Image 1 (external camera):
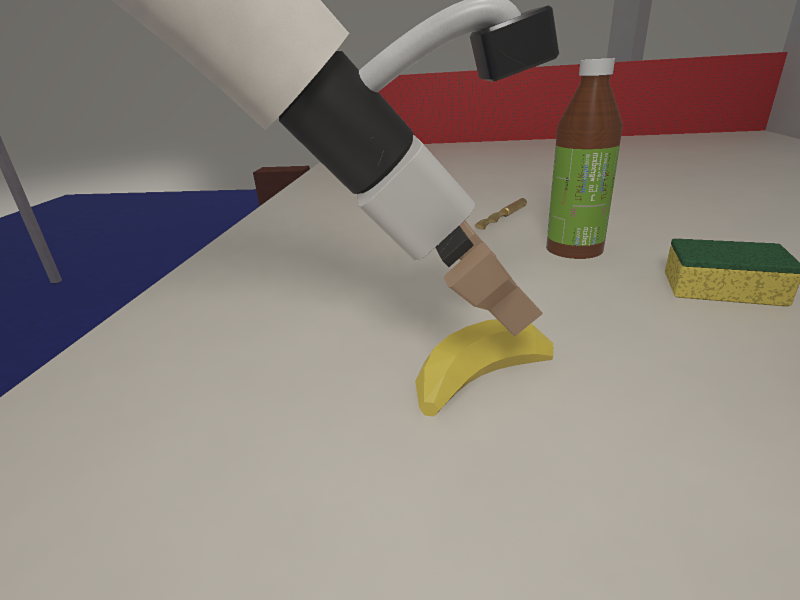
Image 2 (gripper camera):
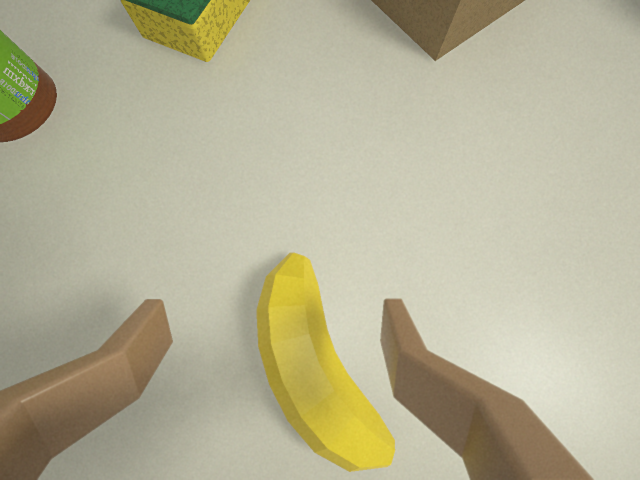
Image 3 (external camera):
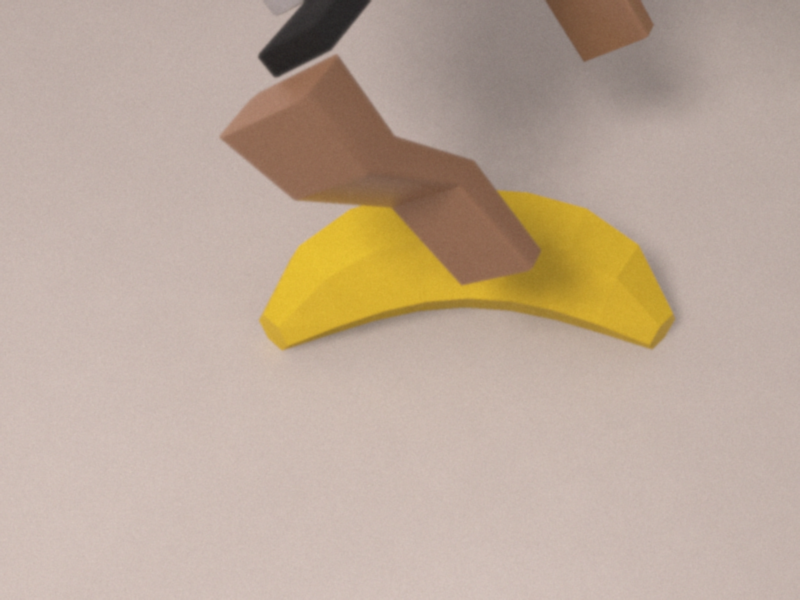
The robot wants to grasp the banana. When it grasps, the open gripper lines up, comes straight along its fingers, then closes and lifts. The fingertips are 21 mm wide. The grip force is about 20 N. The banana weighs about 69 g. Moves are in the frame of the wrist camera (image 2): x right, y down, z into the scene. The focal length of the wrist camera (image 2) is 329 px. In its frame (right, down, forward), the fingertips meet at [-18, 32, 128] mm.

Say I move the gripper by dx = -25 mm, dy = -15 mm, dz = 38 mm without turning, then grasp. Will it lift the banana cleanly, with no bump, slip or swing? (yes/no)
no

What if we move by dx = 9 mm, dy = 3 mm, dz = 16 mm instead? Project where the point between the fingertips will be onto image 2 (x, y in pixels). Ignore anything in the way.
[300, 320]

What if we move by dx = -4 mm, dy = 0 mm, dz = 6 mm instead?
[267, 317]

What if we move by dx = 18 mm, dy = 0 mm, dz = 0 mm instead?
[319, 321]

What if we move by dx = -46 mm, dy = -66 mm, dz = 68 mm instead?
[213, 181]

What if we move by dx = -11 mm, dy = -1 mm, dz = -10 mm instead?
[239, 326]

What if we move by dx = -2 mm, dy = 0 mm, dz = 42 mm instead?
[282, 301]

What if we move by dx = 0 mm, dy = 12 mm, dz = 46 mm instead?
[286, 322]
